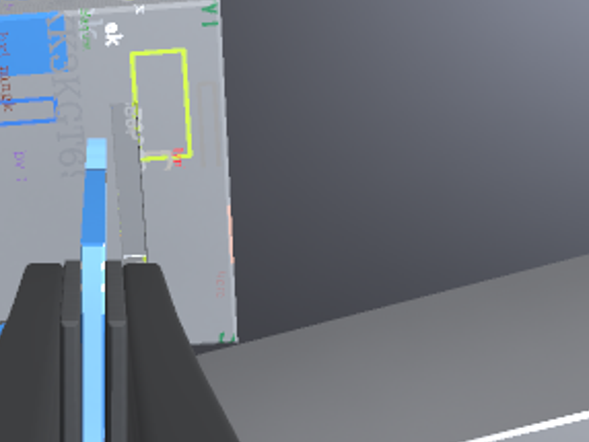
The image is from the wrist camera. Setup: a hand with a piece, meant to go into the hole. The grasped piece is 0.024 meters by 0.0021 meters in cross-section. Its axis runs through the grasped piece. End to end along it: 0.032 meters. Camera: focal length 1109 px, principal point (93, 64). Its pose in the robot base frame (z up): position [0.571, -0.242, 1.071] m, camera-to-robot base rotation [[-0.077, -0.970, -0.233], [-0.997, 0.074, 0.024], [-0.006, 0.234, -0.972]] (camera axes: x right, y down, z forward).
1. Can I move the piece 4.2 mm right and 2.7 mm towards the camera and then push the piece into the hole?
Not yet. Twist the piece 4.4° counterclockwise, as seen from its tail end. Then make that move, and guide it straight in.
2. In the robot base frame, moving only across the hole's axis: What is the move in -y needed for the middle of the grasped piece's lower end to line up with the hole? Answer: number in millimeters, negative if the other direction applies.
+4.3
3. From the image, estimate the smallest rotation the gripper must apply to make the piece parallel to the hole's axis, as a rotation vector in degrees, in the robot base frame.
[0, -1, 0]
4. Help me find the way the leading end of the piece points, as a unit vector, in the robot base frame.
[-0.01, -0.01, -1.00]
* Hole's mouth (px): (130, 203)
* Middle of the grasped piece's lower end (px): (96, 236)
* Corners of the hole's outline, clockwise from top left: (110, 103), (136, 101), (150, 298), (125, 299)
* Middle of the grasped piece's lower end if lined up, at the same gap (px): (131, 214)
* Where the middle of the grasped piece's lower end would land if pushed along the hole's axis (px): (96, 225)
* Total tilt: 0.9°
